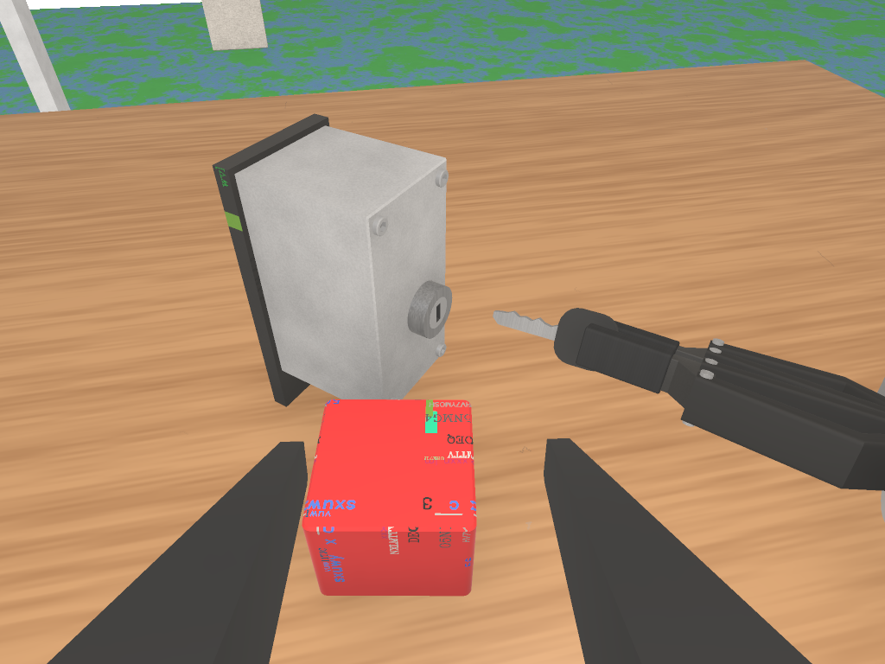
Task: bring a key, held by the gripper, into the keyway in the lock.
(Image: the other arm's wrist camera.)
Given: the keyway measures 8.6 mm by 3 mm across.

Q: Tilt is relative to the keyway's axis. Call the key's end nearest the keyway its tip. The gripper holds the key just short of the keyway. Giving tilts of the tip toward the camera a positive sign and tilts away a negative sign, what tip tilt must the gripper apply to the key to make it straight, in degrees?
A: -3°
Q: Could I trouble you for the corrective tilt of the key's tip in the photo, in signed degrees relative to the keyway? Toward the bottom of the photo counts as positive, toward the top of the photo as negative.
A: -4°
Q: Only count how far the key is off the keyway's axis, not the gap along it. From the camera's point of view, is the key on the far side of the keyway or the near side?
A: The far side
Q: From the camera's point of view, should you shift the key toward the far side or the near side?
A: The near side
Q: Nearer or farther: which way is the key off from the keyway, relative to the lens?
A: Farther
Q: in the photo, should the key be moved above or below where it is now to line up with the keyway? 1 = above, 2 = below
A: 2
